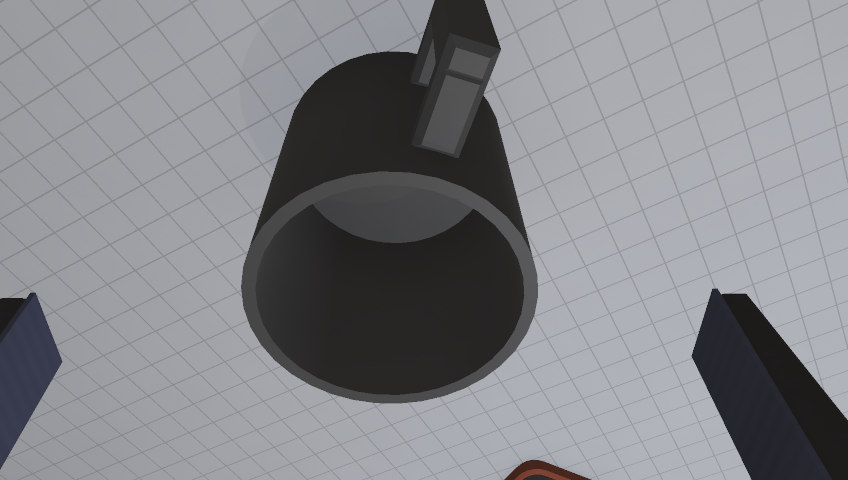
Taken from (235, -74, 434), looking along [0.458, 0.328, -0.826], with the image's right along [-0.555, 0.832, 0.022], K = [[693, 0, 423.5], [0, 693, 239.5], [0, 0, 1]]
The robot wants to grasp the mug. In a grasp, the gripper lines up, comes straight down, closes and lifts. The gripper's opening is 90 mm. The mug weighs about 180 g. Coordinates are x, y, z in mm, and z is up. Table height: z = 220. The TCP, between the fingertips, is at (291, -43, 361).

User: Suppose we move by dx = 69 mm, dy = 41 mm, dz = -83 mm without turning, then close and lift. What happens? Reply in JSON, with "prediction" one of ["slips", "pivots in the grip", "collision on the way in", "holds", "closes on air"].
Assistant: {"prediction": "slips"}
